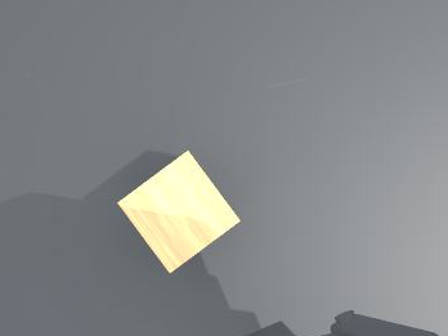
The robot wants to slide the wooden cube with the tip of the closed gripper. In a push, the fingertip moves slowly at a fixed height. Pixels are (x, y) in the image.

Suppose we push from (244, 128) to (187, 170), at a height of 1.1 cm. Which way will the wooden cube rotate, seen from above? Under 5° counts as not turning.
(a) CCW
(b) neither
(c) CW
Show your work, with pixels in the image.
In the image, it goes mostly left.
The center of mass is at (181, 212).
The push's line passes above the center of mass.
Pushing left, above the center of mass, turns it counterclockwise.
Answer: a
